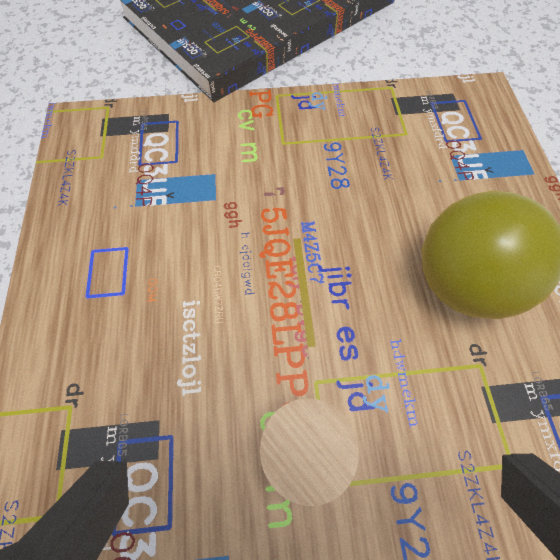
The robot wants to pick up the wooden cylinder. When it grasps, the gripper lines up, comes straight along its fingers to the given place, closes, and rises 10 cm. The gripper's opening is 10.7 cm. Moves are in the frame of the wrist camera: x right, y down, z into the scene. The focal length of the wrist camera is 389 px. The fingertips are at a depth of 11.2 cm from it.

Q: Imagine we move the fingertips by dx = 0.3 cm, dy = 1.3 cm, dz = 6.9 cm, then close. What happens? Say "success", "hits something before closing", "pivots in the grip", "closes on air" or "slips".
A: success

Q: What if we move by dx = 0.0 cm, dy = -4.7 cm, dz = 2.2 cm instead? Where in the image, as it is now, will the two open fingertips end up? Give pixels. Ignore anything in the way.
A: (155, 311) and (465, 306)

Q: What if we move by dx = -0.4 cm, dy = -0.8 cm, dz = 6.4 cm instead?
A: (175, 389) and (411, 385)

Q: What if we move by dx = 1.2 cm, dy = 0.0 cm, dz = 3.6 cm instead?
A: (197, 432) and (478, 427)

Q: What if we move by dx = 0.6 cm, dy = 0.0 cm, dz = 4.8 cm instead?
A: (187, 421) and (448, 417)

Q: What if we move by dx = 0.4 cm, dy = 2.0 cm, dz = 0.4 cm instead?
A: (146, 542) and (506, 535)

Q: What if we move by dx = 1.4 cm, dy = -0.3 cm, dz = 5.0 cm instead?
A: (209, 412) and (467, 407)
